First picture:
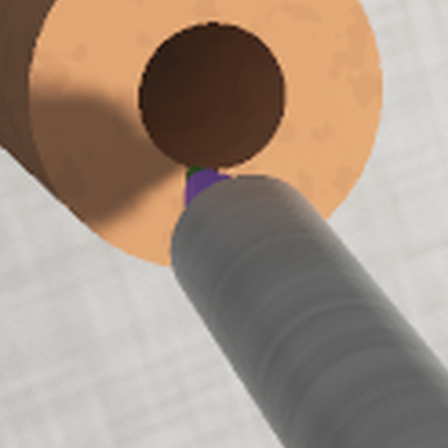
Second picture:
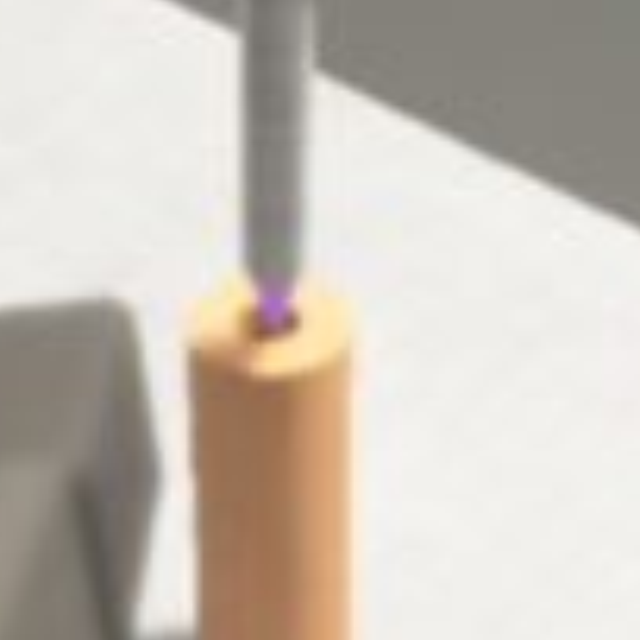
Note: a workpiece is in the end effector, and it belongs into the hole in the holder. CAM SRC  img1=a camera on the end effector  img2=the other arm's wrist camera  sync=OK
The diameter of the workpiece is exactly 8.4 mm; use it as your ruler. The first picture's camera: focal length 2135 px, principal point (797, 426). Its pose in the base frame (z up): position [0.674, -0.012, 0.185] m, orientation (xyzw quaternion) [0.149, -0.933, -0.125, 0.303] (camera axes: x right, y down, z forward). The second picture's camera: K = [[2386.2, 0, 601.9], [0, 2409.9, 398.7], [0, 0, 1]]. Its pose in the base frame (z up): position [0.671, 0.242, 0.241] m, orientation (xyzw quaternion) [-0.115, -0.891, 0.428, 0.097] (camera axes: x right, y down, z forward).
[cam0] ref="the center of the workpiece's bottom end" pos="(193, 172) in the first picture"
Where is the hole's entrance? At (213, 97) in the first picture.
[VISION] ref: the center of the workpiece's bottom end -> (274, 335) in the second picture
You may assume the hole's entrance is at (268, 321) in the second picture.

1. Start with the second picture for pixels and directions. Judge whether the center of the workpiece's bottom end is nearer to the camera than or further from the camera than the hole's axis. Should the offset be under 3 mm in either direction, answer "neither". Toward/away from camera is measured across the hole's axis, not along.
nearer

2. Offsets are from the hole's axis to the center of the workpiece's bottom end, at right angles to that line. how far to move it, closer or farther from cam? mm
farther, 4.5 mm

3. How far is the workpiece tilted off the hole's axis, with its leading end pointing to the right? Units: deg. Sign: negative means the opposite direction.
-1

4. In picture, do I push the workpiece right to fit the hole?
No

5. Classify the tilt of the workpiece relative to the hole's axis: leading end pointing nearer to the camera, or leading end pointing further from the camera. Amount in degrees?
7° further

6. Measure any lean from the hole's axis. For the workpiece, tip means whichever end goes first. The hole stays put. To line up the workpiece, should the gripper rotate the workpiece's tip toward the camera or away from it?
Rotate the tip 7° toward the camera.
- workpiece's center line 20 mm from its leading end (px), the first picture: (290, 306)
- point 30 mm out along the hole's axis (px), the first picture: (407, 222)
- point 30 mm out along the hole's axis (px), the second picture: (265, 115)
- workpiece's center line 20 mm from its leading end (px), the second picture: (275, 213)
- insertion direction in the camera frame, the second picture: [-0.07, 0.79, 0.61]
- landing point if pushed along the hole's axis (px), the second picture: (274, 342)
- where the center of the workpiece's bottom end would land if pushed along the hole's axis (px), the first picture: (187, 168)

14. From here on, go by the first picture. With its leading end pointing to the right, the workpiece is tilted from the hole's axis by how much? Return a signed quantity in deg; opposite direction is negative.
4

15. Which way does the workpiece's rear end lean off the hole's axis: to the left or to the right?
left

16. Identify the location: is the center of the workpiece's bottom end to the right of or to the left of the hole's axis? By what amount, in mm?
2.0 mm left
